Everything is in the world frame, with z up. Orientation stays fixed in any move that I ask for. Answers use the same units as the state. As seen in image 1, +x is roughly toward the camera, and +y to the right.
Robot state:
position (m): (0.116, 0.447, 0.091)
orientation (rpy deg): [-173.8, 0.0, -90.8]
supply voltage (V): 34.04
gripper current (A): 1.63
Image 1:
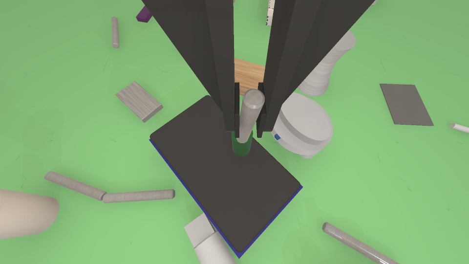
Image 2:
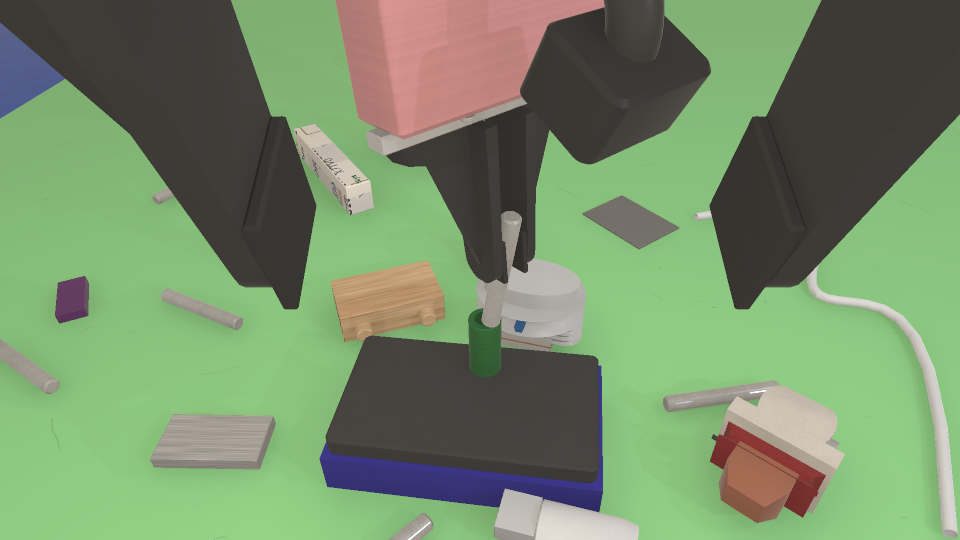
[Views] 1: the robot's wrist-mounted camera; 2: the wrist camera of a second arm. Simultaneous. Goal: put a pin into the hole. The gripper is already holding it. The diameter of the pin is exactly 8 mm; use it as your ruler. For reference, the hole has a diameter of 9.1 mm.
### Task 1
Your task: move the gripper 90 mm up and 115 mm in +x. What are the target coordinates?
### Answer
(0.231, 0.447, 0.181)
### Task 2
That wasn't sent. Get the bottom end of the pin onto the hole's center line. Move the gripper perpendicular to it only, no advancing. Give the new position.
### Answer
(0.112, 0.447, 0.091)
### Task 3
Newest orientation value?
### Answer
[-173.8, 0.0, -90.8]
